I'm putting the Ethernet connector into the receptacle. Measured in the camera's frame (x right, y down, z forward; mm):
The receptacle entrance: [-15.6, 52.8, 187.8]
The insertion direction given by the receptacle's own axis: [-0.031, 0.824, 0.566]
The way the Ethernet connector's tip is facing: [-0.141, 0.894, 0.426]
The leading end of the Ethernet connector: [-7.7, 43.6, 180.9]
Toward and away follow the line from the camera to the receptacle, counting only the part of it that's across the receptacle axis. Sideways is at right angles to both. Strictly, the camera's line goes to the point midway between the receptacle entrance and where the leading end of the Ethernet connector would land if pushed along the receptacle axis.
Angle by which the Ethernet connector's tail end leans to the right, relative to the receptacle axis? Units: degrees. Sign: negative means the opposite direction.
+6.9
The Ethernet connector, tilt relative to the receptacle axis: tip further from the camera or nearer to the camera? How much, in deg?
Nearer, 8.6°
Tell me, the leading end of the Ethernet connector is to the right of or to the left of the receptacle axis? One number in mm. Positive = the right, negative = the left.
+8
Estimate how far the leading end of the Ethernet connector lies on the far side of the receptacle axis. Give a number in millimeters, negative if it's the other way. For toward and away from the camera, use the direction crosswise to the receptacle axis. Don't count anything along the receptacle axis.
-1
